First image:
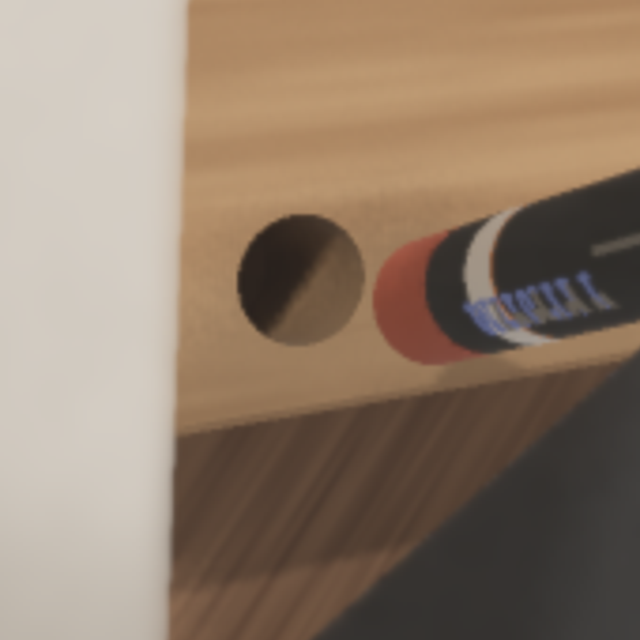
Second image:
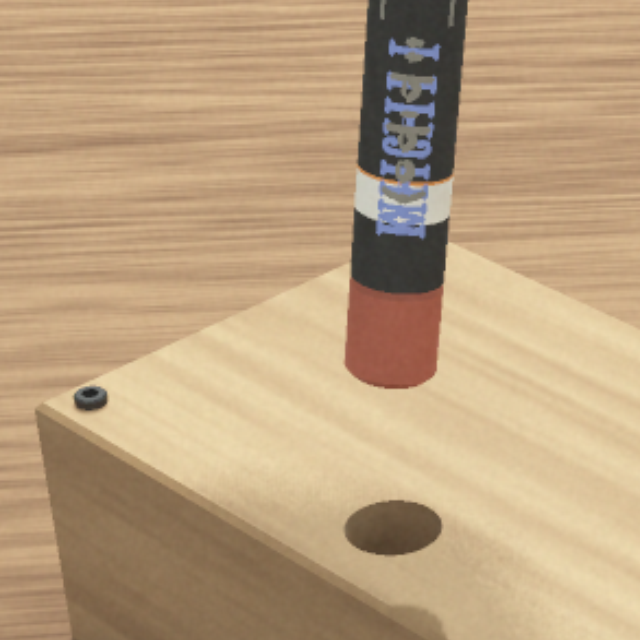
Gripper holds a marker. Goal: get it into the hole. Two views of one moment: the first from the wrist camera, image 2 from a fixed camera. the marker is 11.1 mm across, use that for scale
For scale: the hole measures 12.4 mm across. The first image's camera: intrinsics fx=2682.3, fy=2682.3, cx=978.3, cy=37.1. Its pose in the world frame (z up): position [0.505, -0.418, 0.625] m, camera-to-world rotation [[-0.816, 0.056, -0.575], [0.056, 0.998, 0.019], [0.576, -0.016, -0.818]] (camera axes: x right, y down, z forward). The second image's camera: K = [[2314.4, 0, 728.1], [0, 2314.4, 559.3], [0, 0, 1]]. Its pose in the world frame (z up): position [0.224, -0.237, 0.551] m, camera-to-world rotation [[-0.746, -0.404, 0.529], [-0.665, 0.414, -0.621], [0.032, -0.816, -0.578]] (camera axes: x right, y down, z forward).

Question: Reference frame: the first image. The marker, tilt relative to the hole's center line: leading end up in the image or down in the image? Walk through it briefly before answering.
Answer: Leading end at [429, 302]
30 mm back along its center line: [577, 262]
If it were straight, that would be at [587, 327]
The difference has a component of 62.5 px up in the image
At about 12.96 px/mm, that's 62.5 / 12.96 = 4.8 mm
Its rear end leans asin(4.8 / 30) = 9° that way, so its leading end points down in the image
Final answer: down

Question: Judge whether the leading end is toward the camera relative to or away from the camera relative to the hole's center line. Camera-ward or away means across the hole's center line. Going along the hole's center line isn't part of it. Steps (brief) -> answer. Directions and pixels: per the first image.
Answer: The first image: leading end at [429, 302], hole at [301, 280]
The second image: leading end at [390, 373], hole at [393, 527]
Let g be the gap along the axis, d the offset away from the first image's camera, and s the offset downward in the first image
s ≈ 0.2 mm
In the first image it looks 11.0 mm out along the axis: 0.36 g + 0.93 d = 11.0
In the second image it looks 18.6 mm out along the axis: 0.83 g - 0.51 d - 0.24 s = 18.6
Solving: g = 24.0 mm, d = 2.5 mm
Final answer: away

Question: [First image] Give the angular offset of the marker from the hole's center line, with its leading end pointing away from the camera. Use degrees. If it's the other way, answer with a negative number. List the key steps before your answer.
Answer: Leading end at [429, 302]
30 mm back along its center line: [577, 262]
If it were straight, that would be at [587, 327]
The difference has a component of 18.2 px toward the camera
At about 11.56 px/mm, that's 18.2 / 11.56 = 1.6 mm
Its rear end leans asin(1.6 / 30) = 3° that way, so its leading end points away from the camera
Final answer: 3

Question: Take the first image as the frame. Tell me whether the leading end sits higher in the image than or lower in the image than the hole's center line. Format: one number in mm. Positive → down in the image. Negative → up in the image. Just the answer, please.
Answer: 0.2
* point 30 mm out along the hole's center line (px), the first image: [432, 300]
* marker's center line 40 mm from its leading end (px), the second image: [414, 49]
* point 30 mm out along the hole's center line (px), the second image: [380, 321]
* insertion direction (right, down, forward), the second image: [-0.03, 0.82, 0.58]
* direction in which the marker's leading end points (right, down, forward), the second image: [-0.14, 0.88, 0.46]
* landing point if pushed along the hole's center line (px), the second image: [400, 537]
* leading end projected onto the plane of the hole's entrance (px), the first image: [325, 286]

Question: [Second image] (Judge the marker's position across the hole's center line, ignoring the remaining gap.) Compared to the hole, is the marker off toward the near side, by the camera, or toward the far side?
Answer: Toward the near side, 2.2 mm.

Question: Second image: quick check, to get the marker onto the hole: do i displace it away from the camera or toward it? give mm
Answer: away from the camera, 2.2 mm
